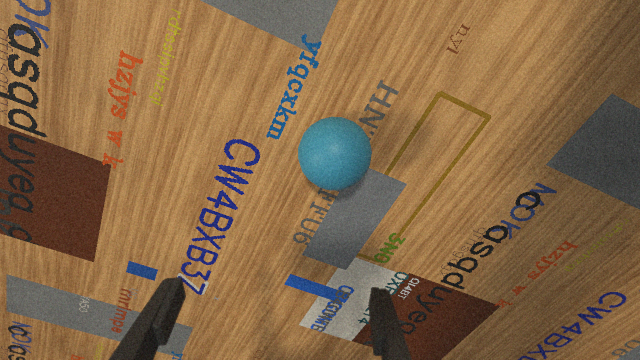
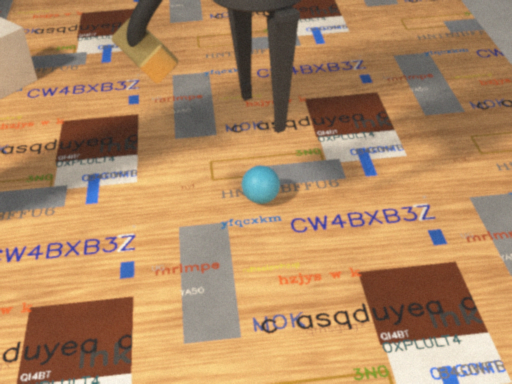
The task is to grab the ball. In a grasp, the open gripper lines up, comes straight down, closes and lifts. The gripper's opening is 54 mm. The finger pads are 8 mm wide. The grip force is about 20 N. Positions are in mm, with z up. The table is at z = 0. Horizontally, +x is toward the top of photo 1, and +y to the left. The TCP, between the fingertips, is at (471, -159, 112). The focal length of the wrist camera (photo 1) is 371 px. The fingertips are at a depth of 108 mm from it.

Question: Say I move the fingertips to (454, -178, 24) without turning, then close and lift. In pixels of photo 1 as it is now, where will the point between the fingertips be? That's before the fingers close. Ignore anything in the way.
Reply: (337, 178)

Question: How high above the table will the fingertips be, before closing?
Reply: 24 mm

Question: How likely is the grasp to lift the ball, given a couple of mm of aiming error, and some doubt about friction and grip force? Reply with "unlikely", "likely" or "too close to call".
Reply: too close to call
